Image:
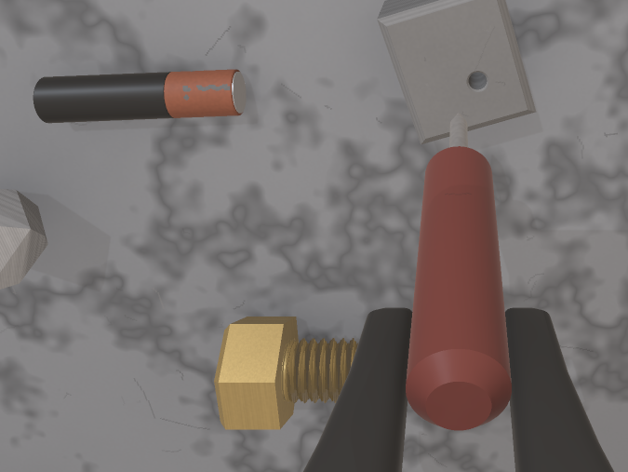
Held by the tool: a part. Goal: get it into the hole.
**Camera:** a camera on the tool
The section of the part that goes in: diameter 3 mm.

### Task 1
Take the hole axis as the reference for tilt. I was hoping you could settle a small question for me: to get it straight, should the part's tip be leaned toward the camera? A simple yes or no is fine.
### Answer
No
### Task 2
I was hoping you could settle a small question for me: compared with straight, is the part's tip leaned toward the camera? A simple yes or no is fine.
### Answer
Yes
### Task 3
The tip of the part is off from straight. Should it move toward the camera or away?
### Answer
away
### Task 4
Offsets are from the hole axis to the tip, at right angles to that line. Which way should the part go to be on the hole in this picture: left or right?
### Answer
right
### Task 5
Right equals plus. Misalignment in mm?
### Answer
-4 mm
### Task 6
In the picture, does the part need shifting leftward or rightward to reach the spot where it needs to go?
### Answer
It needs shifting rightward.
